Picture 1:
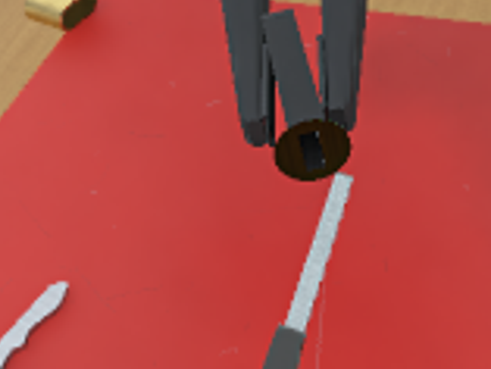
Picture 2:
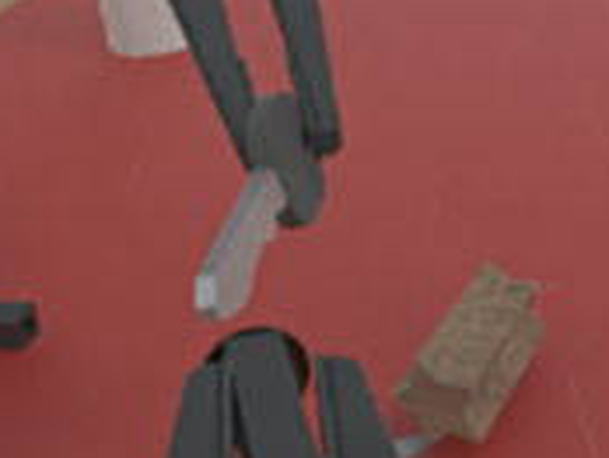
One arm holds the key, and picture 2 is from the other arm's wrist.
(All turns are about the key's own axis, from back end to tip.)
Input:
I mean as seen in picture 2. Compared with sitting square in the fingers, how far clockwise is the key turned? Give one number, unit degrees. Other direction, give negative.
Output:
-9

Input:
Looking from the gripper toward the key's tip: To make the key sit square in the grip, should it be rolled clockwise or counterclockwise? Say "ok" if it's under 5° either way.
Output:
Counterclockwise
